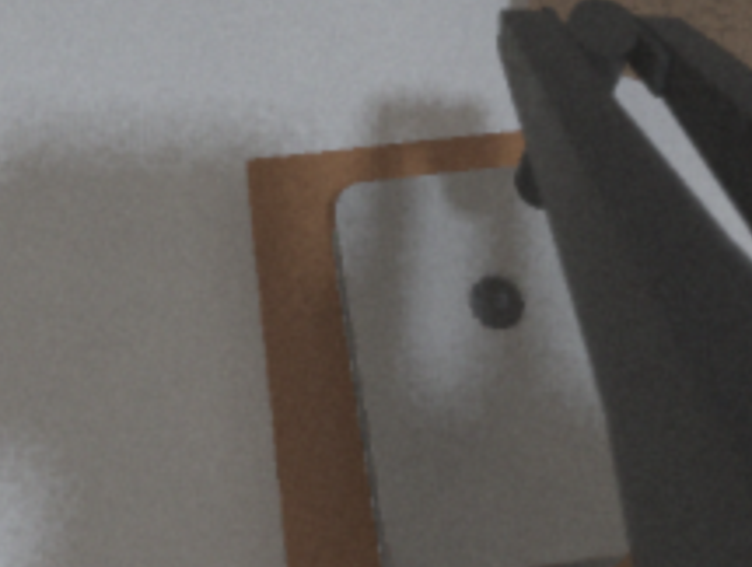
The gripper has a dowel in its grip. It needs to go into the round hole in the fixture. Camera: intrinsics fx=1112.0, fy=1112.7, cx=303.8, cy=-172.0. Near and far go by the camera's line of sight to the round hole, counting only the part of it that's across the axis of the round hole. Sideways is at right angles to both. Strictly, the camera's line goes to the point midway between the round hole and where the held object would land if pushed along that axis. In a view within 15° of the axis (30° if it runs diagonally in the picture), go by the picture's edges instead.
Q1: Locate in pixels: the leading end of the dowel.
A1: (542, 183)

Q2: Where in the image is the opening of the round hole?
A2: (497, 299)

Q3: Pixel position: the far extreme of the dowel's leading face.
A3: (551, 160)

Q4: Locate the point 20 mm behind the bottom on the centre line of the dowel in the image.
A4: (571, 108)

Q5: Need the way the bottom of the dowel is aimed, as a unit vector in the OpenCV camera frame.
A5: [-0.03, 0.70, 0.71]

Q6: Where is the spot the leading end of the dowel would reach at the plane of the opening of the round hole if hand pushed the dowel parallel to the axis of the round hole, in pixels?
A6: (493, 313)

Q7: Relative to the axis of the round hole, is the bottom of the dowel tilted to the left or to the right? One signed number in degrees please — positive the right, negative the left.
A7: 0

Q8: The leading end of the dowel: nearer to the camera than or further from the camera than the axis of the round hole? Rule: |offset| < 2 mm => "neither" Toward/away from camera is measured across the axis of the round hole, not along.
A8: nearer

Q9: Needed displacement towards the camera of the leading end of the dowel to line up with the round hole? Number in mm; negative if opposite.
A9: -3
